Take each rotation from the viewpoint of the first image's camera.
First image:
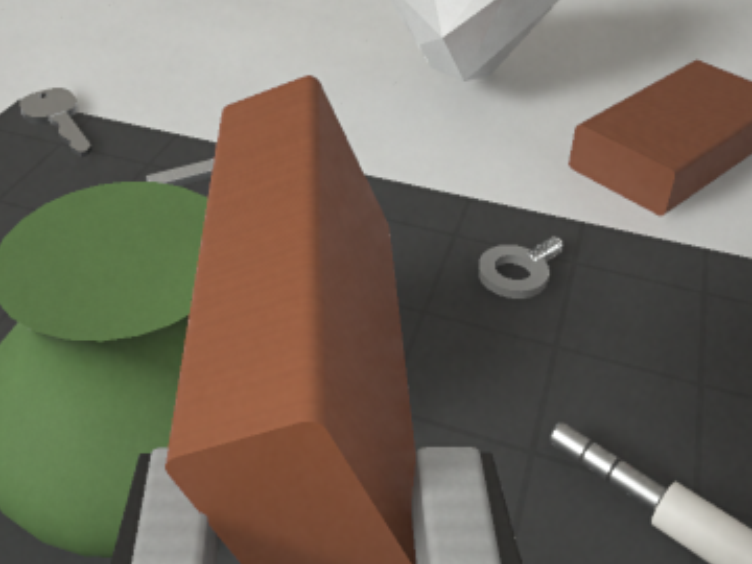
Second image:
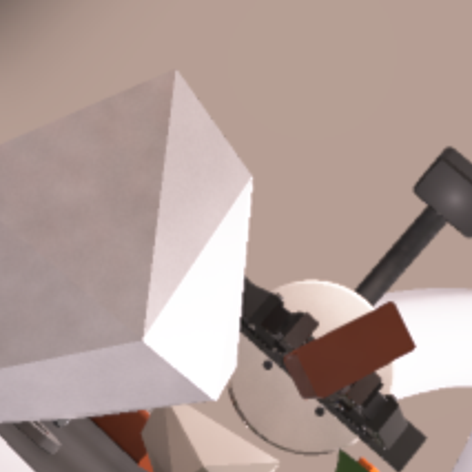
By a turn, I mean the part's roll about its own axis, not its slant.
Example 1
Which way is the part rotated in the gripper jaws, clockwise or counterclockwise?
counterclockwise
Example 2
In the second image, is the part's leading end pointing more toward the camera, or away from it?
toward
